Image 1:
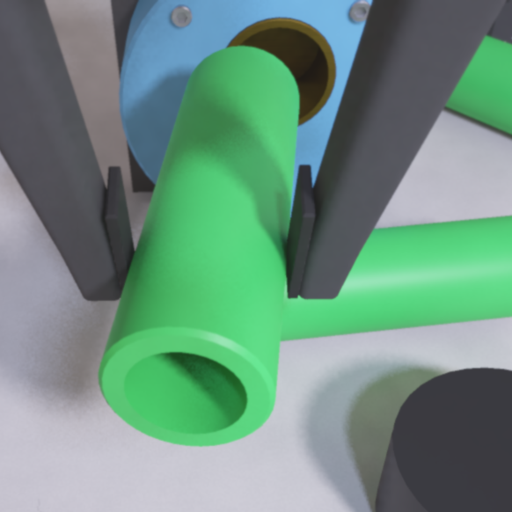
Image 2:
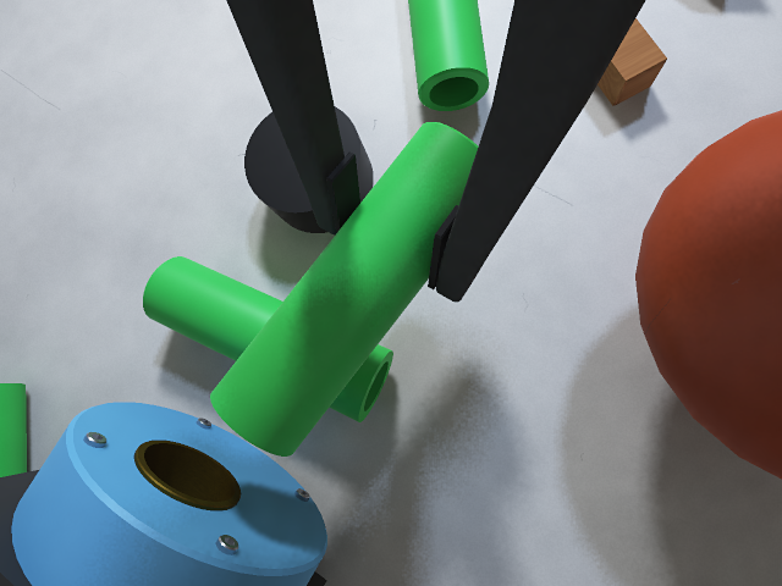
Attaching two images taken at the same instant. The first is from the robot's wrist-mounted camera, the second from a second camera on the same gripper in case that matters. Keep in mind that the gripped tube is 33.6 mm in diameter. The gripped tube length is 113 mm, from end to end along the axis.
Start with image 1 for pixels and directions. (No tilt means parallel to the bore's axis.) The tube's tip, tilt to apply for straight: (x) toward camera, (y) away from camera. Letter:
x
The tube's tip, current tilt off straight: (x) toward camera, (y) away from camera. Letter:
y
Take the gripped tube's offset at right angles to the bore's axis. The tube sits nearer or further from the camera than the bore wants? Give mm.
Nearer, 8.5 mm.
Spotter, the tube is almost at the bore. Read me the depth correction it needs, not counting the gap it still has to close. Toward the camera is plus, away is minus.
-8.5 mm
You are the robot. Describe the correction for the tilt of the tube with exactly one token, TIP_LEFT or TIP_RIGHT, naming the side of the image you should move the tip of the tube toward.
TIP_LEFT
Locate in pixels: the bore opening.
(276, 79)
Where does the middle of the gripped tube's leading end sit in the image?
(241, 102)
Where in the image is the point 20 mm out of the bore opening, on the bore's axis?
(281, 109)
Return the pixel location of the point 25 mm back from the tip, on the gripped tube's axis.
(233, 147)
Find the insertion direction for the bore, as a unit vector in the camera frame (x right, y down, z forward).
[0.00, -0.72, 0.70]
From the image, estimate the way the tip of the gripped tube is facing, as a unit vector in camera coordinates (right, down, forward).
[0.13, -0.70, 0.70]
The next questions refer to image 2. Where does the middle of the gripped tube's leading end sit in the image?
(253, 421)
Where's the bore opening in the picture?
(191, 470)
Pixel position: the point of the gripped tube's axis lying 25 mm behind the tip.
(300, 361)
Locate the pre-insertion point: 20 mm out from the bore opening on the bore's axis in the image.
(222, 420)
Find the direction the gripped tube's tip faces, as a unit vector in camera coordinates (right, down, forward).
[-0.61, 0.79, -0.04]
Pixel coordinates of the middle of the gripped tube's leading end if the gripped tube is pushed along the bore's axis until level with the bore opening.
(208, 496)
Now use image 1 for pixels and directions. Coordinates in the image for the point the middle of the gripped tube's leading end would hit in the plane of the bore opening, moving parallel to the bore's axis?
(238, 59)
